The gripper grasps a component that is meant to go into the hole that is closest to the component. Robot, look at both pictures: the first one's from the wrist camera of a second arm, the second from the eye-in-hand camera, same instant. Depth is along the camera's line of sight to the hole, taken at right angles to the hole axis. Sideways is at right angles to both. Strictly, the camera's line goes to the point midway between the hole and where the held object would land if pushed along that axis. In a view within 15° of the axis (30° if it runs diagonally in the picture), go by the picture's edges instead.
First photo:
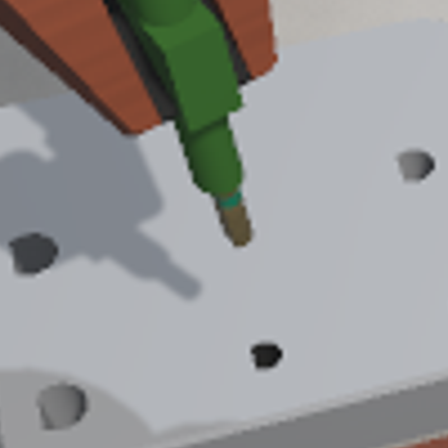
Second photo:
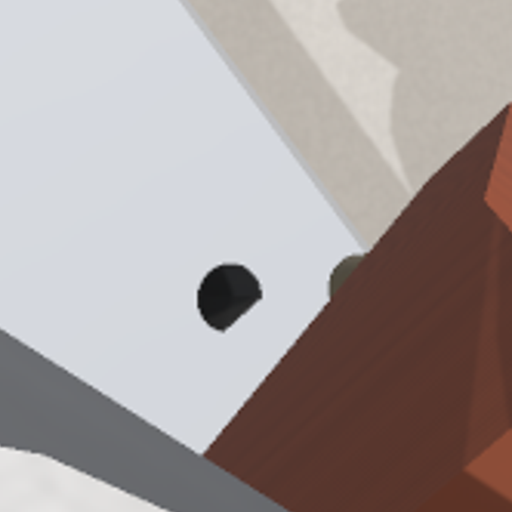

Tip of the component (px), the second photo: [358, 288]

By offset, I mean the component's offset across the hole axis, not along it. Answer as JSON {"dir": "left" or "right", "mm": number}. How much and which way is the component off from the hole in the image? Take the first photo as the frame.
{"dir": "right", "mm": 1.5}

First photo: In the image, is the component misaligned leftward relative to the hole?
No

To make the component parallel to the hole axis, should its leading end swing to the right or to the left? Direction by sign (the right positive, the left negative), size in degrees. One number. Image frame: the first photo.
0
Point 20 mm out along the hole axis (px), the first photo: [234, 264]
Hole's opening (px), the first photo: [264, 355]
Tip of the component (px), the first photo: [237, 236]
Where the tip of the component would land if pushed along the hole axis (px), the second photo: [213, 285]
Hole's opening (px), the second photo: [229, 298]

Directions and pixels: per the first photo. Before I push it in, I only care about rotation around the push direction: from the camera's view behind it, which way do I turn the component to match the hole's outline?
Clockwise

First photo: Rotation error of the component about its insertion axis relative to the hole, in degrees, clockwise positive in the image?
-18
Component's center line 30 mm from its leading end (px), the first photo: [183, 65]
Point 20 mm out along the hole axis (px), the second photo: [344, 301]

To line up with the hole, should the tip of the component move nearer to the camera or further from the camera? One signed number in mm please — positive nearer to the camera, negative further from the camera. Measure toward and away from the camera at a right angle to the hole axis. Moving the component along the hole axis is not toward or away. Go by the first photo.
0.3

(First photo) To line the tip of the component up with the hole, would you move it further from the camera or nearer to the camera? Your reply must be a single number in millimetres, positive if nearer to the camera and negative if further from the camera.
0.3
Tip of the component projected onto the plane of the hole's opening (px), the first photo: [273, 351]

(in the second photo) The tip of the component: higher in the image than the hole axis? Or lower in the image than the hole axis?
Higher

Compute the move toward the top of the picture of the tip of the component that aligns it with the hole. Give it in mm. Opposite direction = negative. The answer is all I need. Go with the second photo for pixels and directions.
-0.8
